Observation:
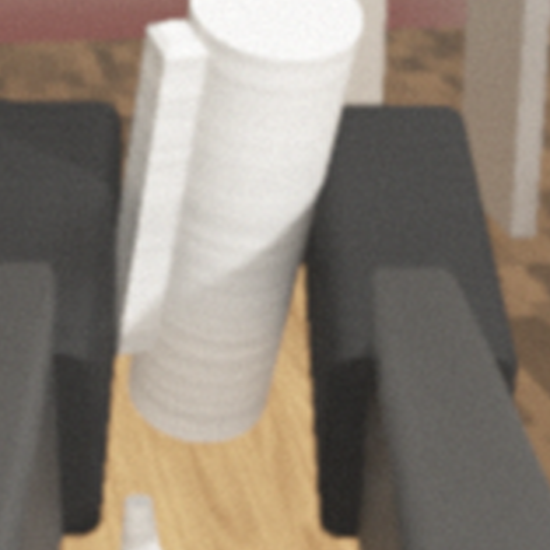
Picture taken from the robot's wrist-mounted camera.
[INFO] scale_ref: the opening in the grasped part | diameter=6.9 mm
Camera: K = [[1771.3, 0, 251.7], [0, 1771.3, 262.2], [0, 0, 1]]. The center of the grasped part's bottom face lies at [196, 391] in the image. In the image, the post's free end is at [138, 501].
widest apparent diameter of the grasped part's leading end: 140 px
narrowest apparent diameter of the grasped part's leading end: 103 px
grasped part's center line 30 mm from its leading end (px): [270, 41]
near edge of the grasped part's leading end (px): [194, 444]
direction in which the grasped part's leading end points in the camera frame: [-0.16, 0.72, 0.68]
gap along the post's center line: 8.1 mm
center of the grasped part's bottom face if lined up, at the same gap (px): [136, 395]
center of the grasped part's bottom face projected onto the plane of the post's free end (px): [197, 496]

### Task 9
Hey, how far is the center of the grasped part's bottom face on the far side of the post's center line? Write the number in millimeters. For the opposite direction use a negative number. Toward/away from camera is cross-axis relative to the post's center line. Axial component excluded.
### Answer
0.6

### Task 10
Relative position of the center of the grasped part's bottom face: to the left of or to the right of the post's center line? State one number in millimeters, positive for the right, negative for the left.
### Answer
4.1

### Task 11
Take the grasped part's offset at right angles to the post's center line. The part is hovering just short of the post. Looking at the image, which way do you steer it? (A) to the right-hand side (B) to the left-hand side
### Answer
B

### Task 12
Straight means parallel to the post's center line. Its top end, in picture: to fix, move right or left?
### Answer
left

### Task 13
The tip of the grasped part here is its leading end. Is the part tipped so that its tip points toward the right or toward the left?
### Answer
Its tip points toward the left.

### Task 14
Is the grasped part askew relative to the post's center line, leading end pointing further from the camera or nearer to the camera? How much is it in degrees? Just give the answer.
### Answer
further, 23 deg

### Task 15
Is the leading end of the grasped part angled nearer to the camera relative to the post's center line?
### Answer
no
